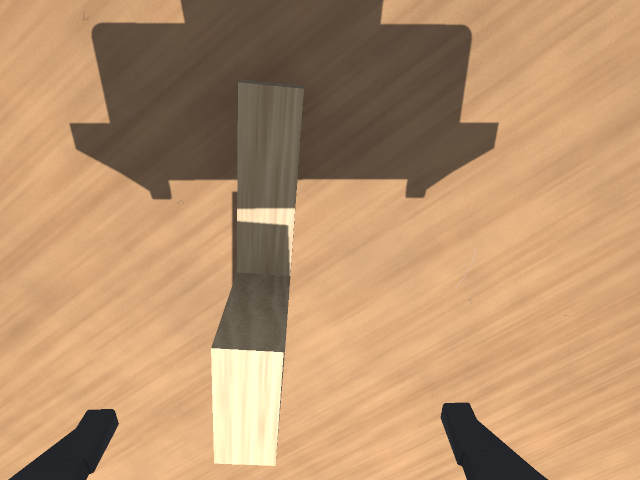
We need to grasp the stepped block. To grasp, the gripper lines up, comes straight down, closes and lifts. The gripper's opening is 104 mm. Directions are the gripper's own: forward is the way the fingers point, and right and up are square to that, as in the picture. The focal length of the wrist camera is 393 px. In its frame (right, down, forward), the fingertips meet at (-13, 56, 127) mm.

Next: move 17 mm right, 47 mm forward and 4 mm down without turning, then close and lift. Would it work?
Yes.
